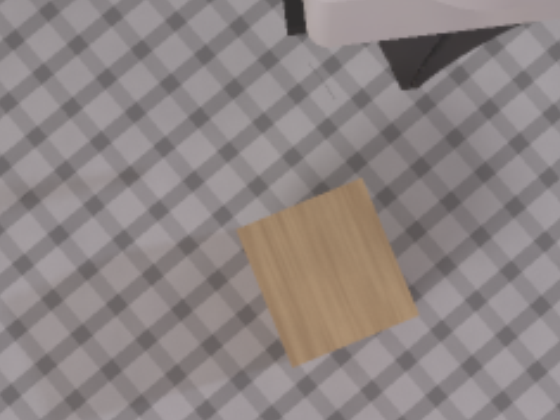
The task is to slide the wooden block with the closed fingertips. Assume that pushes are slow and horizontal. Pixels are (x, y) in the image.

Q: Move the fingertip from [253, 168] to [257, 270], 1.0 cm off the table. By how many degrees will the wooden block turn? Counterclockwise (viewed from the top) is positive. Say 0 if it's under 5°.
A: 26
